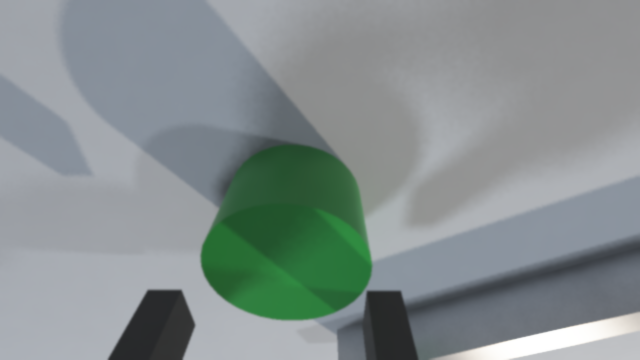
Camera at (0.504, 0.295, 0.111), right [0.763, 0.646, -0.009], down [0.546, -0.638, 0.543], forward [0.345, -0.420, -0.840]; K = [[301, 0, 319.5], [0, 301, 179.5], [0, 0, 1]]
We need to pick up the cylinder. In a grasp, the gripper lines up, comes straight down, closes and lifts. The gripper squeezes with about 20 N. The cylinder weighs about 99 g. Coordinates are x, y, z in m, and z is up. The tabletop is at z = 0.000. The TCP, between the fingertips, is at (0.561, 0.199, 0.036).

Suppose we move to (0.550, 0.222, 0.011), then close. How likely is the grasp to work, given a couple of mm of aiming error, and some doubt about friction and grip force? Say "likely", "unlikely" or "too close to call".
likely

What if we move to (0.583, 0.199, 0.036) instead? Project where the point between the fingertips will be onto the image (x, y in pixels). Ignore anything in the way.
(316, 327)
